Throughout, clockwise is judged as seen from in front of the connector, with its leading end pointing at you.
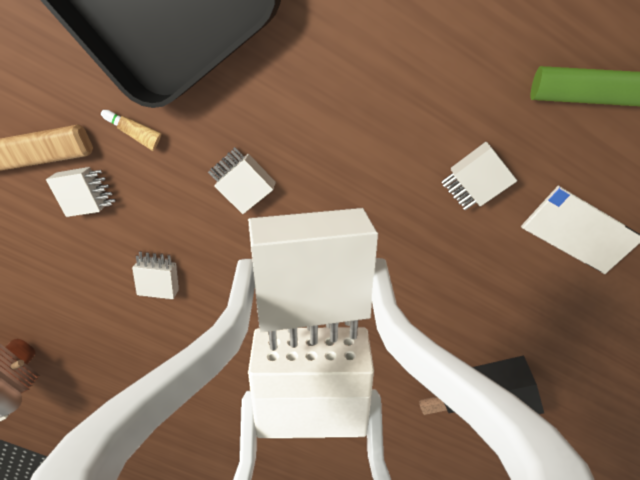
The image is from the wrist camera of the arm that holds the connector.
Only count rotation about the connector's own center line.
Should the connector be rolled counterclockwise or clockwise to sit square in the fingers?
counterclockwise
